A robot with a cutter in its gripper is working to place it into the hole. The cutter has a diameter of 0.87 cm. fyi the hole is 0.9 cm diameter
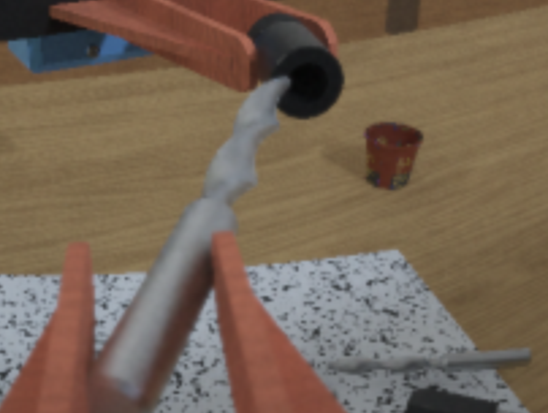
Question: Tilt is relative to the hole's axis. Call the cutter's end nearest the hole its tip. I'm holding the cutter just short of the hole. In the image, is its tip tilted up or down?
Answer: Up

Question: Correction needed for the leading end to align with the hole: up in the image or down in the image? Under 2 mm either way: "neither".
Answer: neither

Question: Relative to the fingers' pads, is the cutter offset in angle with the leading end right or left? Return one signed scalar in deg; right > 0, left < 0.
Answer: 21

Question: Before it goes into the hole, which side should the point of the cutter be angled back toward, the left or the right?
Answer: It should be angled back toward the left.
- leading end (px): (272, 90)
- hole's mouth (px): (307, 83)
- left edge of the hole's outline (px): (286, 84)
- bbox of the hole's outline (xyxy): [286, 62, 327, 103]
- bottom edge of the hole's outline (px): (306, 103)
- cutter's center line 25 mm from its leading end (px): (248, 143)
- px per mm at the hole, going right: 4.7
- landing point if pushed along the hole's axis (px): (271, 87)
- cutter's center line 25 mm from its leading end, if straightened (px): (298, 130)
